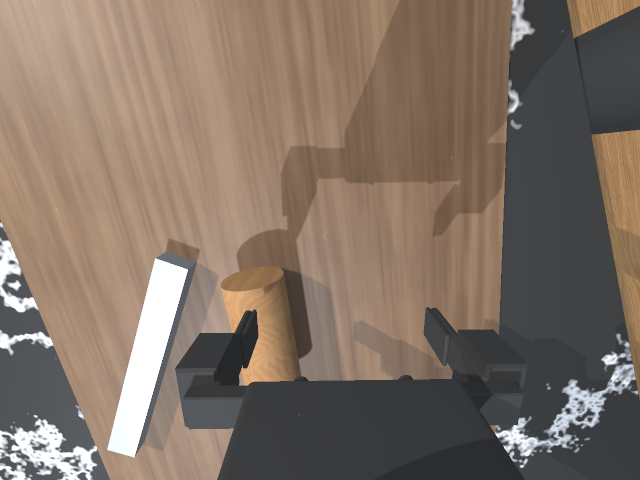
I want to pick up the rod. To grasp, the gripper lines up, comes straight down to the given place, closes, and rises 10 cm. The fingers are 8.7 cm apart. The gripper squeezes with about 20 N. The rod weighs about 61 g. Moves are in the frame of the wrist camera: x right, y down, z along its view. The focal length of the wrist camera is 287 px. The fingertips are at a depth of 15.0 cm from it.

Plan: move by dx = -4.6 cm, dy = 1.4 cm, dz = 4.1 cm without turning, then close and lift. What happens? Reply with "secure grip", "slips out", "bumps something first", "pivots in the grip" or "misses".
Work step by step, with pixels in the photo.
Open fingertips: (202, 326) and (333, 325)
Their height above the table: 2.1 cm
Way in: clear.
The fingers overlap it by 1.9 cm from their tips.
Width at the pads: 4.0 cm
Once gripped, the pads press on it about 5° from head-on.
Weight: about 61 g
Center of mass: (264, 334), 0.7 cm horizontally from the middle of where it's gripped
The pads can hold that.
Answer: secure grip
